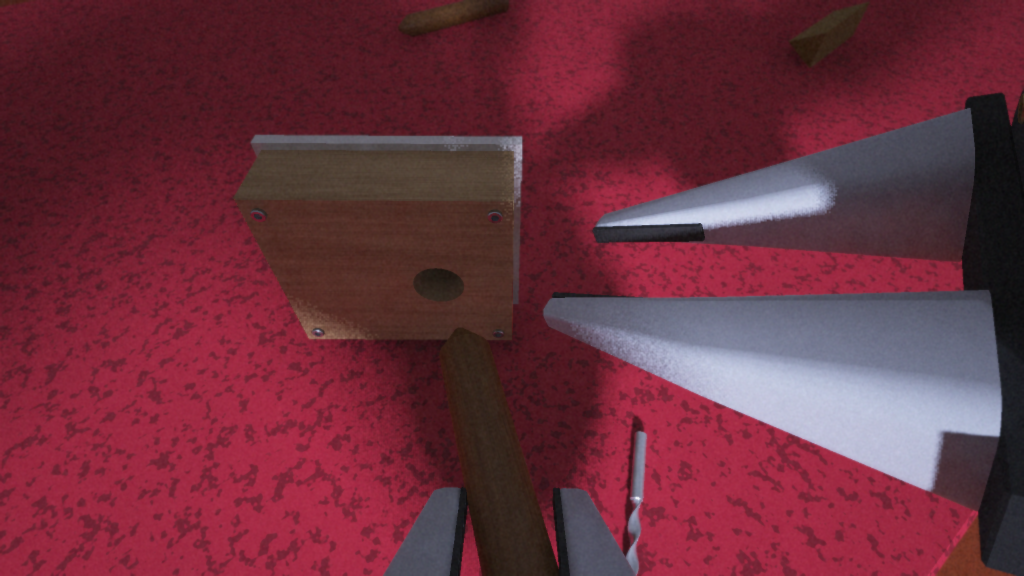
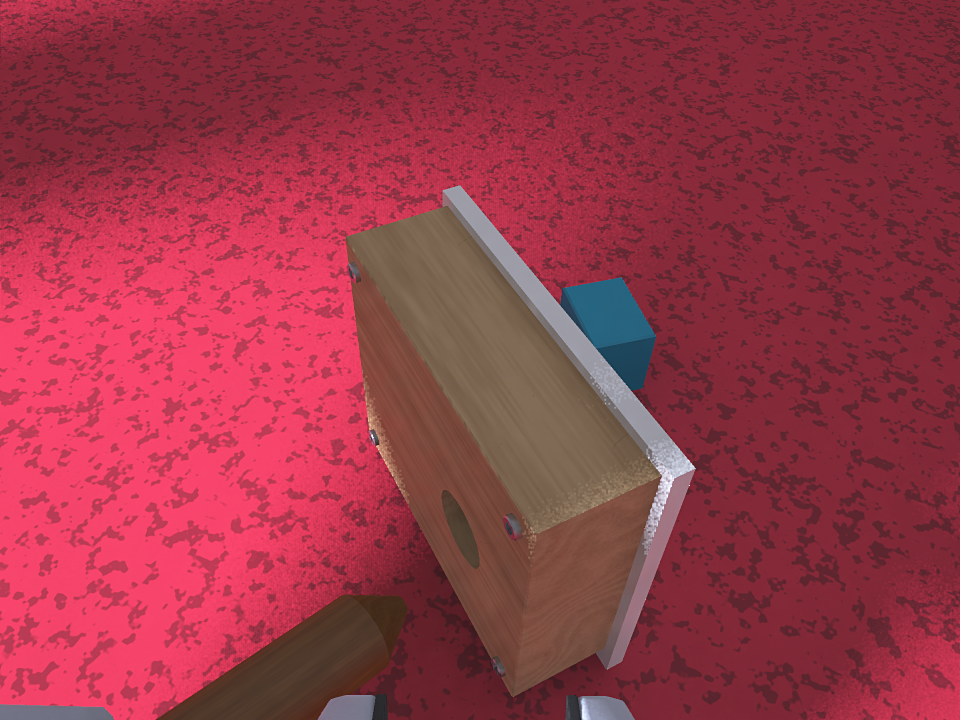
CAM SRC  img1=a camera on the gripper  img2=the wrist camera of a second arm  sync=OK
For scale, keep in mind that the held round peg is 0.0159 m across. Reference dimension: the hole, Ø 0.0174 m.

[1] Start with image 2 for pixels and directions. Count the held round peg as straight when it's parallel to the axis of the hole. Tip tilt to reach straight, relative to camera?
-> 15° toward the camera.
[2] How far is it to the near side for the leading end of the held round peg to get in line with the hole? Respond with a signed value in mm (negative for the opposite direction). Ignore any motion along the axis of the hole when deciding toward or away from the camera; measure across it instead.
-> -0.8
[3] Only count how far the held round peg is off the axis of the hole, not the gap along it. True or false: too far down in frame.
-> True
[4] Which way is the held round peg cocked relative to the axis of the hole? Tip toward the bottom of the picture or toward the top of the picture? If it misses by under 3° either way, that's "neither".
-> Up
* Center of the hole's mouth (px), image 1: (438, 285)
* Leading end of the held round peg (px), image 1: (459, 331)
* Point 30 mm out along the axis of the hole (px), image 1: (428, 360)
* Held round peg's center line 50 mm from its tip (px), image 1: (494, 469)
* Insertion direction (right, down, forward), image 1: [0.00, -0.76, 0.65]
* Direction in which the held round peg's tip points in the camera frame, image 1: [-0.25, -0.62, 0.74]
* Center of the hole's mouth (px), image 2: (460, 529)
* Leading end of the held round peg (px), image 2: (401, 603)
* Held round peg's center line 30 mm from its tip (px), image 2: (269, 697)
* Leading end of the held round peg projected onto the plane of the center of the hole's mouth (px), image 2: (477, 568)
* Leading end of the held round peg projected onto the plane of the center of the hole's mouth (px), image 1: (463, 291)
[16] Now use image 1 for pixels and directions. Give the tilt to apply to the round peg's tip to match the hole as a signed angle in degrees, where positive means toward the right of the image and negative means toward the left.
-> +13°
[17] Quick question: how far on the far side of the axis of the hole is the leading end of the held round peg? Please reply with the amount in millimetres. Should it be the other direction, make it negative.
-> 1.7
